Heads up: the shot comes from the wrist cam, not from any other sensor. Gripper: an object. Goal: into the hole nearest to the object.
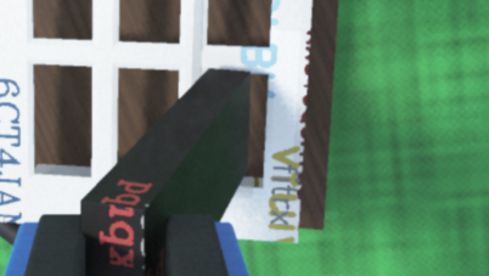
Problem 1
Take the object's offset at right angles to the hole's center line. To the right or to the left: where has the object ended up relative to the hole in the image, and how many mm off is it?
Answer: To the left, 1.6 mm
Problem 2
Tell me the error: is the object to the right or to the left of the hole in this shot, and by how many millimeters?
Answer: To the left, 1.6 millimeters
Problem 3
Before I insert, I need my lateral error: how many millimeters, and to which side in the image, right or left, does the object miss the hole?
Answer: 1.6 mm, left
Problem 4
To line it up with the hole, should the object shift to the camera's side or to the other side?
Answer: the other side
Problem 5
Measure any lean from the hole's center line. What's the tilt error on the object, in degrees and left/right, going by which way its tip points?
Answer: 12° right
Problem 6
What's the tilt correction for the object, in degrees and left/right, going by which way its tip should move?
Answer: 12° left
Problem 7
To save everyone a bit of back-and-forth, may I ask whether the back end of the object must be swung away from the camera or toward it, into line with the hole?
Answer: Toward
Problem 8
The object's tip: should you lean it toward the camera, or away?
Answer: away
